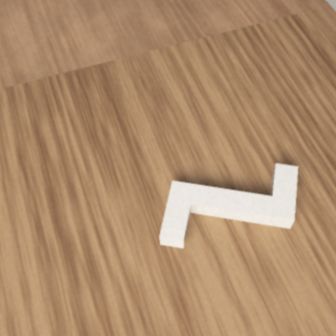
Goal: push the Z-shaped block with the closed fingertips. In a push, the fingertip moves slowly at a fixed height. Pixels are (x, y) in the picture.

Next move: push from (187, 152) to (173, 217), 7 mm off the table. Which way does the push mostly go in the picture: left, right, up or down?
down

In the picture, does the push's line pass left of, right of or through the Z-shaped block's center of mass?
Left of it

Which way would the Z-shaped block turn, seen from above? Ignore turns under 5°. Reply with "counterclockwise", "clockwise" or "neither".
counterclockwise
